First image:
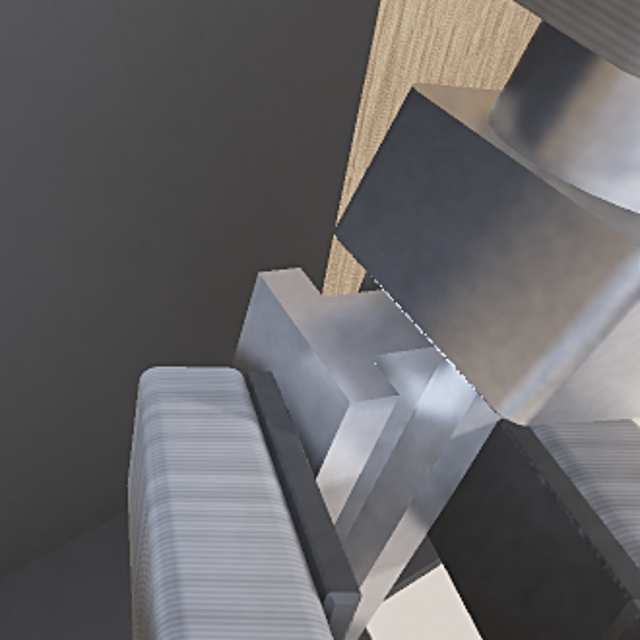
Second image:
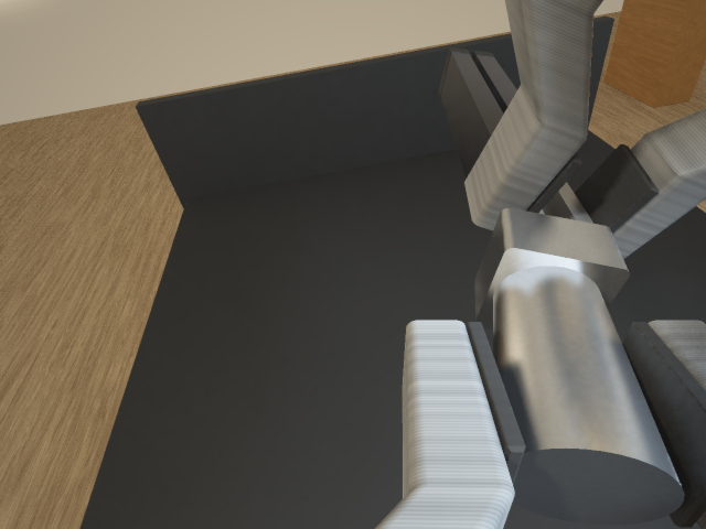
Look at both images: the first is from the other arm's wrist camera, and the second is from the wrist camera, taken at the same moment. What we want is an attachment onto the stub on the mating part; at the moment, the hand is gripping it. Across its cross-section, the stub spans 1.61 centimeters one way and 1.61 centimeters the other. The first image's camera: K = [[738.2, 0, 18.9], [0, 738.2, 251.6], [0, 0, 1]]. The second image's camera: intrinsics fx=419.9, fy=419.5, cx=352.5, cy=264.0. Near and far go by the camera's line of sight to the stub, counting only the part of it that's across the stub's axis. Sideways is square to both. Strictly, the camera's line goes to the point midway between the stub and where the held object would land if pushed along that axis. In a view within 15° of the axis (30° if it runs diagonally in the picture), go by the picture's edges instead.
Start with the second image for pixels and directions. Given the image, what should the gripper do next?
Swing the attachment's tail end 7.2° to the right and 6.5° away from the viewer, pivoting on its leading end. Move the attachment 3.2 mm to the right and 8.3 mm away from the viewer. Then guide it straight on.
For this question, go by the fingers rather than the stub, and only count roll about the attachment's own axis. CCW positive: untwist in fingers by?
+6.3°
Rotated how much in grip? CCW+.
-6.3°
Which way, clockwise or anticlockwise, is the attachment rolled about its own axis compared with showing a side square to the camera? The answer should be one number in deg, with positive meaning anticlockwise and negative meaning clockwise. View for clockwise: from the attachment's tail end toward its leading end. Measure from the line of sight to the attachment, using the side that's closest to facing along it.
-28.0
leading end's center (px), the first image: (513, 313)
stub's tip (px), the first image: (383, 320)
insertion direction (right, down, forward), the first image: [-0.02, 0.79, 0.62]
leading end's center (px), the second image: (536, 257)
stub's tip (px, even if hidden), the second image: (557, 264)
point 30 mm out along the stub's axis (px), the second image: (608, 371)
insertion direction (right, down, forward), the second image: [0.04, -0.66, 0.75]
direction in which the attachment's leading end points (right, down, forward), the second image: [0.21, -0.63, 0.75]
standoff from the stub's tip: 3.5 mm
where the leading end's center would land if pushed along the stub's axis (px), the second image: (532, 247)
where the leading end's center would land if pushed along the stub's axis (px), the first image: (495, 343)
